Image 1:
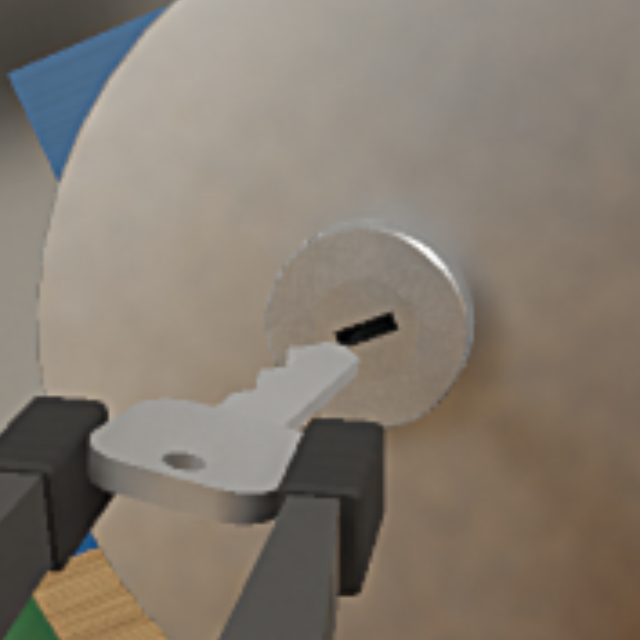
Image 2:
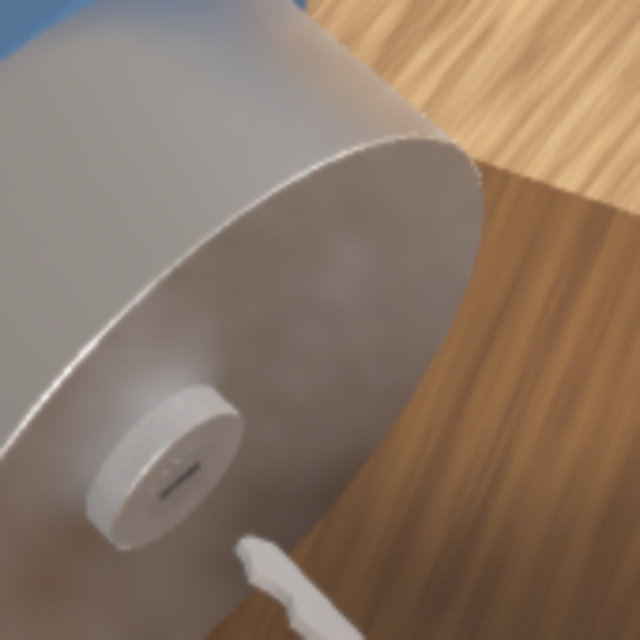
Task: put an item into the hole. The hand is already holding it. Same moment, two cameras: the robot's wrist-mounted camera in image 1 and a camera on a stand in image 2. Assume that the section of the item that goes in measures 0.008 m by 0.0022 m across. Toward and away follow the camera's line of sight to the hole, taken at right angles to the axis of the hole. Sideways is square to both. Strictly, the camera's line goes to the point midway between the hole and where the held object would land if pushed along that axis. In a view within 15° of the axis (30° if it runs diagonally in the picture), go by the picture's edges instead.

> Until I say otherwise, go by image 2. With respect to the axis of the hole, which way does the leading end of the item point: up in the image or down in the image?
Up
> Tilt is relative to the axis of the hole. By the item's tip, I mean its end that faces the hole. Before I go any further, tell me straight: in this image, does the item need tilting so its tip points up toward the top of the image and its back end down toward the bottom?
No
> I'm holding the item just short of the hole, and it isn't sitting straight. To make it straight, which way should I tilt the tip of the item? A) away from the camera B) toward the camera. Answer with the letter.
B
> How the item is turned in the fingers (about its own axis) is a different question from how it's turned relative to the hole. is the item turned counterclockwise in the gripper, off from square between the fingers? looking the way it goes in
no
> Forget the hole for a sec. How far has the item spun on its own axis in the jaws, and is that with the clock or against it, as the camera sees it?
9 degrees with the clock
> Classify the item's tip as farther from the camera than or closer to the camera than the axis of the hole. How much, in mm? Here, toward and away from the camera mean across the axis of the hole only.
Closer, 1.5 mm
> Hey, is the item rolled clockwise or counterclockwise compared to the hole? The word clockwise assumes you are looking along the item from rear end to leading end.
Clockwise
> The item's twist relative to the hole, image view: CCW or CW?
CW
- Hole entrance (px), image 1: (366, 330)
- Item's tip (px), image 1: (333, 352)
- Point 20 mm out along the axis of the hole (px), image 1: (333, 371)
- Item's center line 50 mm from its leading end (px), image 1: (170, 487)
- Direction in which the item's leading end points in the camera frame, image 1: [0.19, -0.35, 0.92]
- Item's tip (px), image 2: (242, 542)
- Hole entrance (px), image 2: (179, 481)
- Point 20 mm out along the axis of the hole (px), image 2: (268, 565)
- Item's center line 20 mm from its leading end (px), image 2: (326, 632)
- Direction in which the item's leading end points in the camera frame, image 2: [-0.66, -0.58, 0.48]
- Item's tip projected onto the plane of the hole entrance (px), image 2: (176, 479)
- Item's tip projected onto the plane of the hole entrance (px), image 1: (358, 323)
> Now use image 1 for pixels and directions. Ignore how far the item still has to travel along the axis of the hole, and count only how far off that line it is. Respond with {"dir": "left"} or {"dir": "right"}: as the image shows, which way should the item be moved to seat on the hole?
{"dir": "right"}
